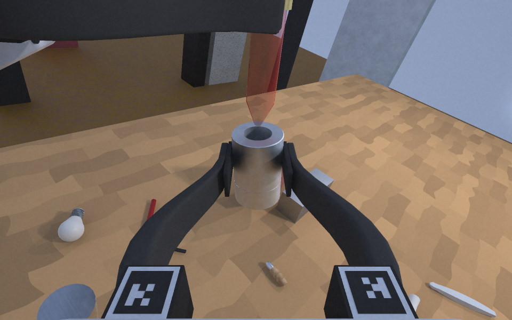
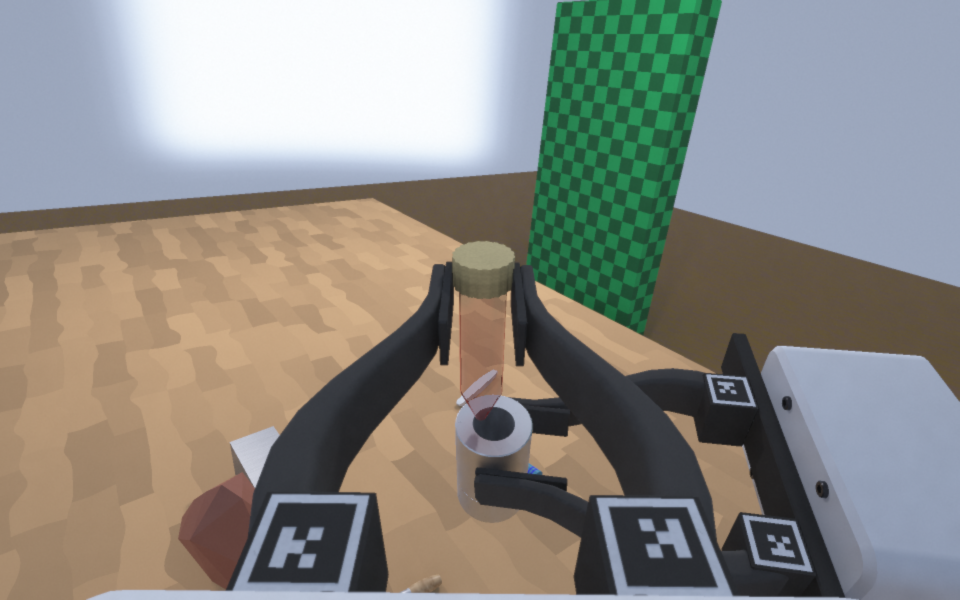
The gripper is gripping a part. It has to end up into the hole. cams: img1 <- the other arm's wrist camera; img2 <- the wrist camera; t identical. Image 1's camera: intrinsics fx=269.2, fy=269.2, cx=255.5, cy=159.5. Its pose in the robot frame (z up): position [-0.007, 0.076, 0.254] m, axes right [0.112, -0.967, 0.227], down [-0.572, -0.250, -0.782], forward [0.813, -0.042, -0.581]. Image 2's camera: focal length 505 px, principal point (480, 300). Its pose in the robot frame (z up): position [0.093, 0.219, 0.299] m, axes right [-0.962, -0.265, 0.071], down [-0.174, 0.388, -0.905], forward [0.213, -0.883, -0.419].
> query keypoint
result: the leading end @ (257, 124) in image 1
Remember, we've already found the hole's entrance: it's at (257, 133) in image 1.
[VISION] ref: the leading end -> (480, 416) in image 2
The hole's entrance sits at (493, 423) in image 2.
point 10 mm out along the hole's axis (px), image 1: (257, 116)
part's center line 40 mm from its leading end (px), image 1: (265, 47)
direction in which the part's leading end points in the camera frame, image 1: [-0.09, 0.82, 0.56]
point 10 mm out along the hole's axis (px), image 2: (494, 405)
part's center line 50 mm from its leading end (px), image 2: (482, 301)
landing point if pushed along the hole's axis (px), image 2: (480, 421)
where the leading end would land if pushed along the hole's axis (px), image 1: (257, 128)
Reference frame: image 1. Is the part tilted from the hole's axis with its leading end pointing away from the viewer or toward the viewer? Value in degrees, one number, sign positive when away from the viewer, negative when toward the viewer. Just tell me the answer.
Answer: -1
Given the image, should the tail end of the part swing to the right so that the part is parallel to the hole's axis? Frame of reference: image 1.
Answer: no
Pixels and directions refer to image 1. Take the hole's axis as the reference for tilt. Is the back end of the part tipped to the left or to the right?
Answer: right
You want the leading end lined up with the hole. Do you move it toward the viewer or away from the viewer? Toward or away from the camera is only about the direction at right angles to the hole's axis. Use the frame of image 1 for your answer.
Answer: toward
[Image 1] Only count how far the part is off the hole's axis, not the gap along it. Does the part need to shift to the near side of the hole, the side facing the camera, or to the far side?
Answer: near
